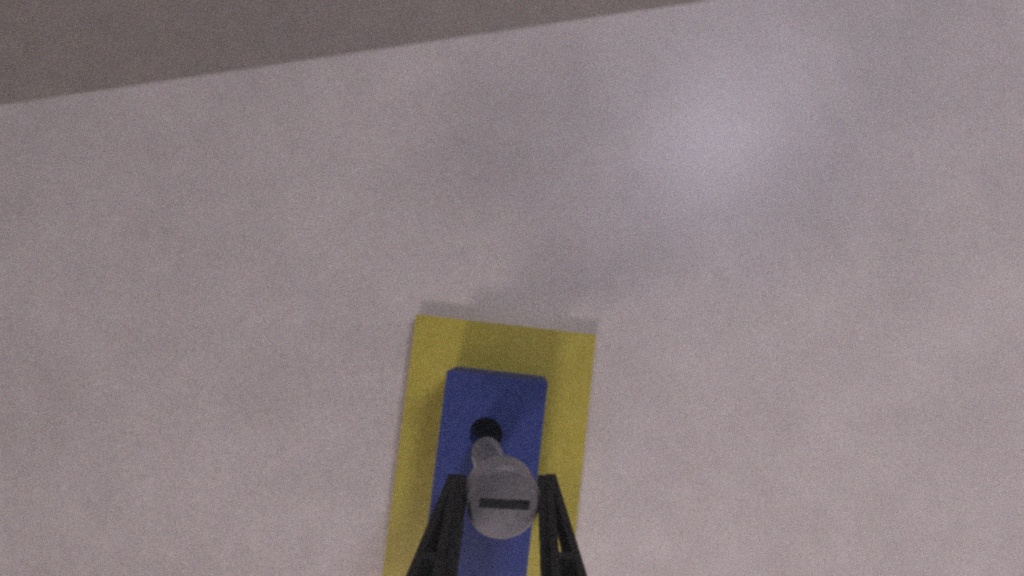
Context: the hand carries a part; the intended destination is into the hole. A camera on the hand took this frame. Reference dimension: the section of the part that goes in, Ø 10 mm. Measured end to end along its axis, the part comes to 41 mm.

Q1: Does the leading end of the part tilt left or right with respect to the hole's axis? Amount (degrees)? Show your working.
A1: Leading end at [485, 451]
30 mm back along its center line: [498, 487]
If it were straight, that would be at [478, 473]
The difference has a component of 19.7 px right
At about 3.68 px/mm, that's 19.7 / 3.68 = 5.4 mm
Its tail end leans asin(5.4 / 30) = 10° that way, so its leading end points left
=> Left, 10°

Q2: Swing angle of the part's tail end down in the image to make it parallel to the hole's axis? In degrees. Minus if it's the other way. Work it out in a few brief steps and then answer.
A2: Leading end at [485, 451]
30 mm back along its center line: [498, 487]
If it were straight, that would be at [478, 473]
The difference has a component of 14.4 px down in the image
At about 3.77 px/mm, that's 14.4 / 3.77 = 3.8 mm
Its tail end leans asin(3.8 / 30) = 7° that way, so its leading end points up in the image
=> -7

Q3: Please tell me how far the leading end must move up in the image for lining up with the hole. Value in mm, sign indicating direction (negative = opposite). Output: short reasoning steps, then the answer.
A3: Leading end at [485, 451], hole at [485, 434]
Gap along the axis ≈ 2.5 mm
Pushed straight in, it lands at [486, 449]
Its miss has a component of 15.4 px down in the image
Scale that way ≈ 3.1 px/mm
Offset = 15.4 / 3.1 = 5.0 mm
=> 5.0
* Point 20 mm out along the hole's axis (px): [481, 445]
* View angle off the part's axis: 20°
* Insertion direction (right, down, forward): [0.00, 0.08, 1.00]
